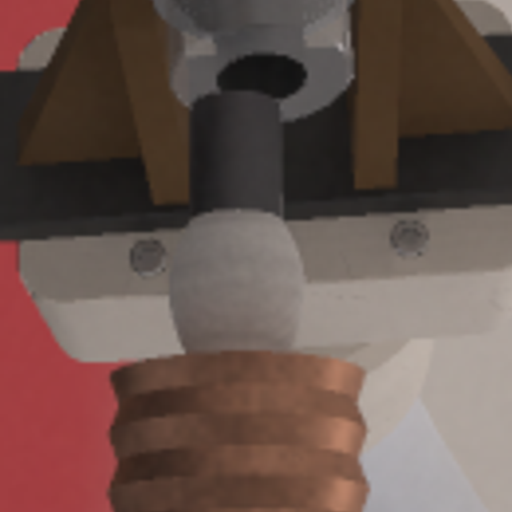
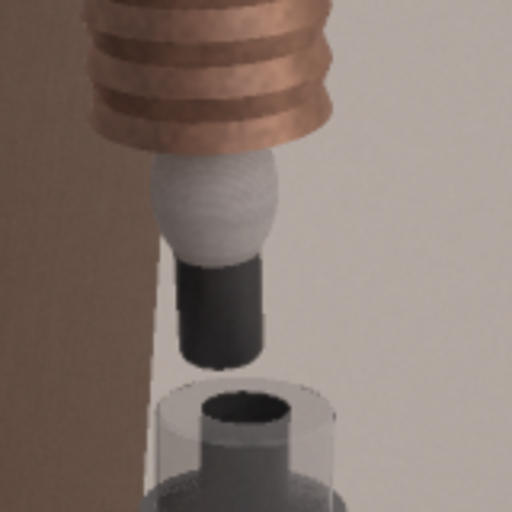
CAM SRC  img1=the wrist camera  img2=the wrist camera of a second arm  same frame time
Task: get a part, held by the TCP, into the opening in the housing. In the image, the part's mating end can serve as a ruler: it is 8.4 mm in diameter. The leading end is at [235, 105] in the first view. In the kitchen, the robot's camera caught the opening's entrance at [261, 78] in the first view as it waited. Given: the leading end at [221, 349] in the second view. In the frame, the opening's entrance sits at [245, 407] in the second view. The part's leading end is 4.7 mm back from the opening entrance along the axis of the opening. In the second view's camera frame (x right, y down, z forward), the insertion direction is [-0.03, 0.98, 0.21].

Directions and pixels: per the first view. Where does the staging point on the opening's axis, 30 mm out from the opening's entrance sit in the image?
[281, 372]

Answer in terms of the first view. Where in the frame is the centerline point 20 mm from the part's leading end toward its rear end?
[237, 318]

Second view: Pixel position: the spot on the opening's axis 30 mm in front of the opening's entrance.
[253, 102]

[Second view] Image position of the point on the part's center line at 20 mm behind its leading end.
[213, 162]

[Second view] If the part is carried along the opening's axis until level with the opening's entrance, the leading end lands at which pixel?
[220, 394]

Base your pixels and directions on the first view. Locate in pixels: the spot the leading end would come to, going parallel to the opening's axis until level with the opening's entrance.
[232, 62]

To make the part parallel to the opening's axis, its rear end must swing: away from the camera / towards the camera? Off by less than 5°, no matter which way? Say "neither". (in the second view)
away

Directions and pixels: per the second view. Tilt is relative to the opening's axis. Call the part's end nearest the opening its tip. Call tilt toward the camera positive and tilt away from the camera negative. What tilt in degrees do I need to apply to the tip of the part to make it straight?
+11°

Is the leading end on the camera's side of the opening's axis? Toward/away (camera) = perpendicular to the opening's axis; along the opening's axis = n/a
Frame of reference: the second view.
no

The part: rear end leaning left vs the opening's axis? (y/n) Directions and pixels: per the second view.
yes

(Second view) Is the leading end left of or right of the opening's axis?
left

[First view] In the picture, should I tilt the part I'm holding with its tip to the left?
Yes

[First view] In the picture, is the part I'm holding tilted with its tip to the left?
No
